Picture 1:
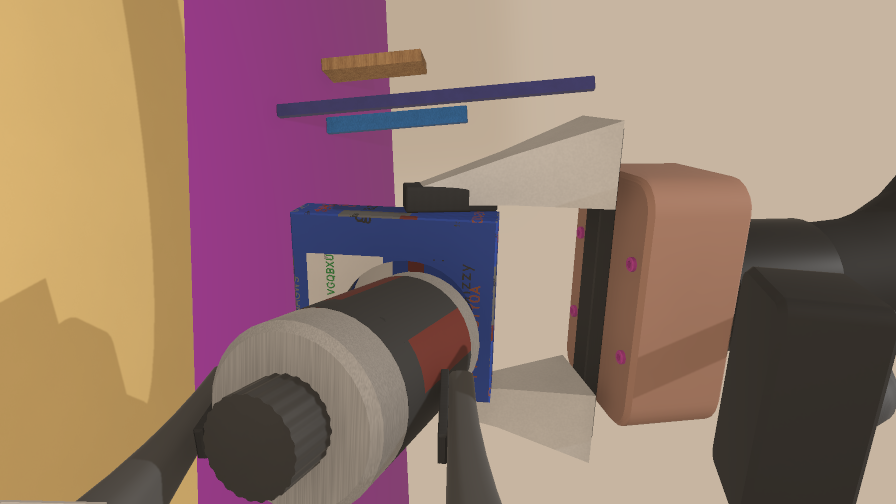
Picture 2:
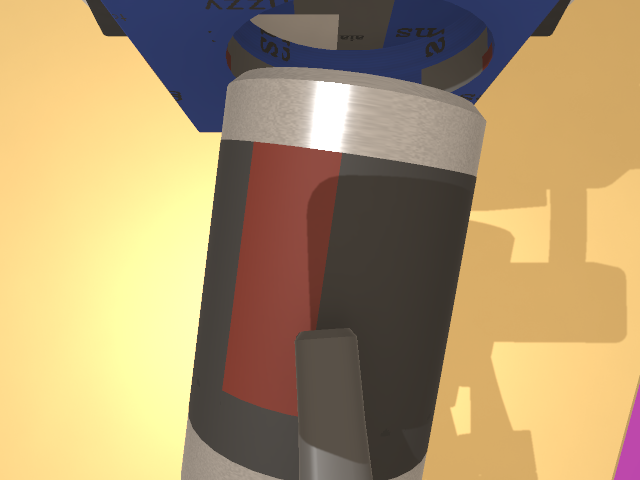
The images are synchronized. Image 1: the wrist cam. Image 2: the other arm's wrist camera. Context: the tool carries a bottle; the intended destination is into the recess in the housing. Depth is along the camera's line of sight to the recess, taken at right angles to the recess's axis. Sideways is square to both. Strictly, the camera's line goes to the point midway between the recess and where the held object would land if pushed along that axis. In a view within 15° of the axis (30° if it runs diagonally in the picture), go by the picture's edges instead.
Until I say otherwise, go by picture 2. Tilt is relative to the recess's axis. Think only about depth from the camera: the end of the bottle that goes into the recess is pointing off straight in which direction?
Toward the camera
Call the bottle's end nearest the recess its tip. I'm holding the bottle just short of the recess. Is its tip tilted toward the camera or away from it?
Toward the camera.
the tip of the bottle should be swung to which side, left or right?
left
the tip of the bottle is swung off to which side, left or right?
right
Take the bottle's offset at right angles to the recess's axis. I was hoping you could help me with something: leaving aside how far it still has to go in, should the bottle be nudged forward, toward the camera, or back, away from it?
back
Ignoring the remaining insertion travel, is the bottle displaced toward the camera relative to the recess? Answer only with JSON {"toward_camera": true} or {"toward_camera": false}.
{"toward_camera": true}
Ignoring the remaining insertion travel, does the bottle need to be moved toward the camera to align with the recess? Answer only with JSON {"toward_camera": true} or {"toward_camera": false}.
{"toward_camera": false}
